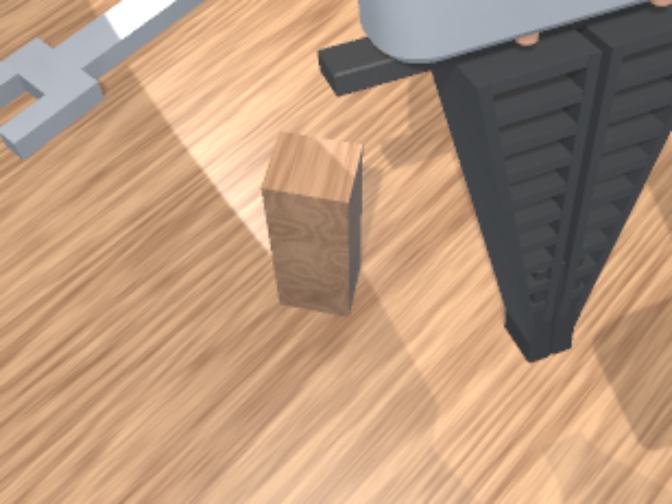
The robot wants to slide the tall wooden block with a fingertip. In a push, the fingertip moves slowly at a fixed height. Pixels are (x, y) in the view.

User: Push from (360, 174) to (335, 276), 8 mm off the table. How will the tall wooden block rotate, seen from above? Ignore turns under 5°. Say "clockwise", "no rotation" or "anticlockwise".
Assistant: clockwise
